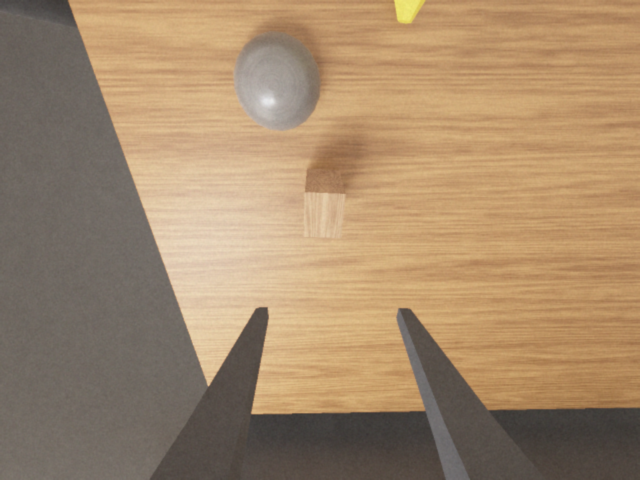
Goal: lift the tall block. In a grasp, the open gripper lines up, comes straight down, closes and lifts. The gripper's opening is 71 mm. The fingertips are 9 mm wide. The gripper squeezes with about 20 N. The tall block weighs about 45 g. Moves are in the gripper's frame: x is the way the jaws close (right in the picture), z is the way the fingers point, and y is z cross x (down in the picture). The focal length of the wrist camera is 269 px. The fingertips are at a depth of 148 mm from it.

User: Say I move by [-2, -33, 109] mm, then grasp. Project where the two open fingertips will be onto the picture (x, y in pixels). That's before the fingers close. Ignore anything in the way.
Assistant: [282, 186] and [367, 188]

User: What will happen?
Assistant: It's held firmly, and lifts cleanly.

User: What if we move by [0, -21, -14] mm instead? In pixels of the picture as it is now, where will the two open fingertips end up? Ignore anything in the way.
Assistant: [260, 301] and [412, 302]

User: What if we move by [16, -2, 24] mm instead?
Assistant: [299, 282] and [413, 282]
